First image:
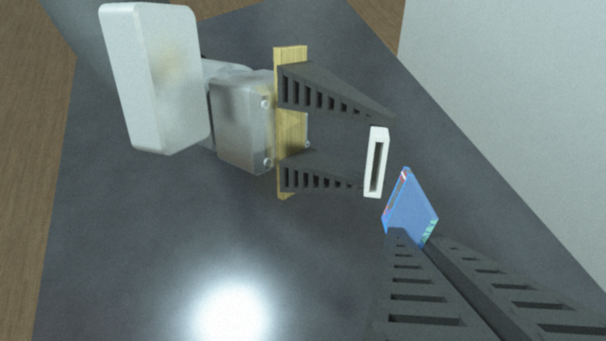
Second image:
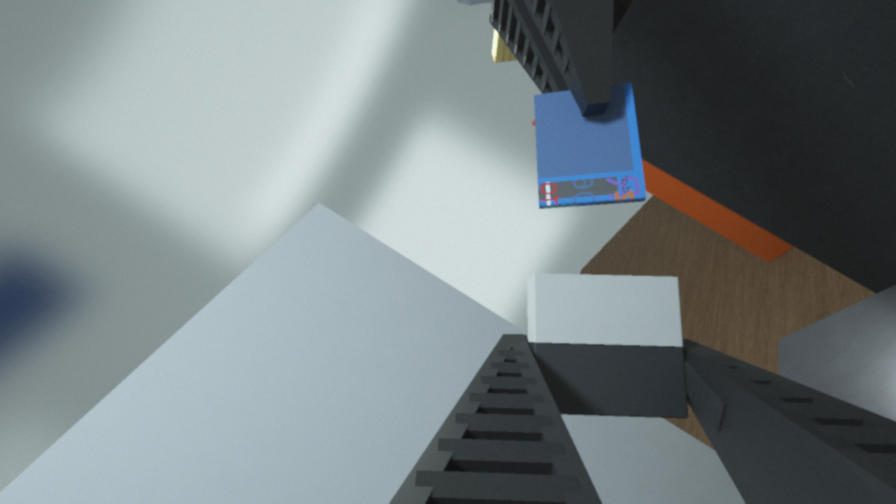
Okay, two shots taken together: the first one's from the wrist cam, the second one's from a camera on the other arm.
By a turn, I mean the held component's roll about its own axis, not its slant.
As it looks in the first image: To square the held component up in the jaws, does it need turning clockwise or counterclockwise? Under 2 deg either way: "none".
counterclockwise
